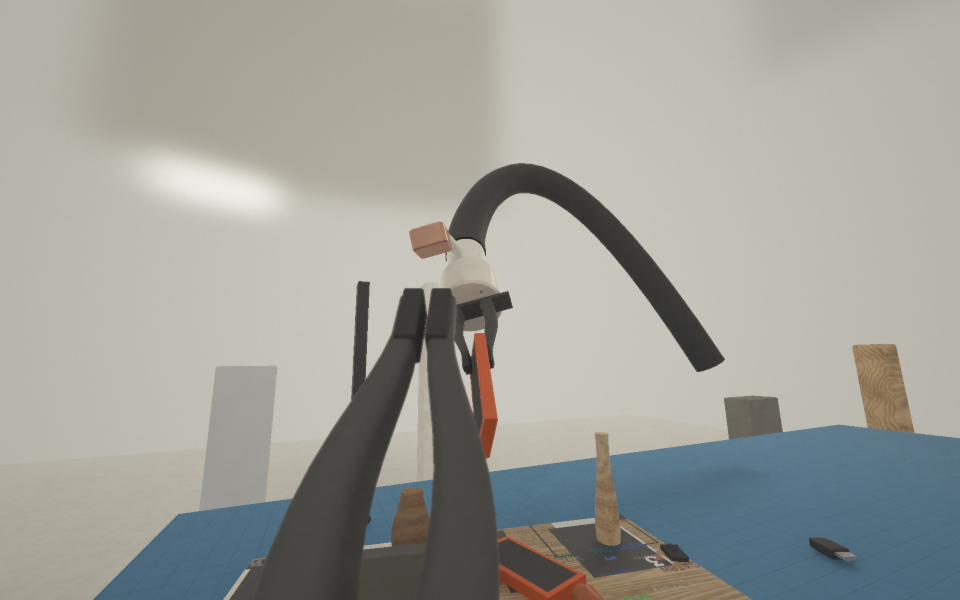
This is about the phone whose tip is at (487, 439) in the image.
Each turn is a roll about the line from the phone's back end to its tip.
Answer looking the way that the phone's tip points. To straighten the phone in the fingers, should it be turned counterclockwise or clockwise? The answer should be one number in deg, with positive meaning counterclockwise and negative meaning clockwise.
-21
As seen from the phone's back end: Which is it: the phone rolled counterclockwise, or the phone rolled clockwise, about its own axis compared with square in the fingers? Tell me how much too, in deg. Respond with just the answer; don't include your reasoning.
Counterclockwise, 21°
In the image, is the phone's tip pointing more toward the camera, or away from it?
Toward
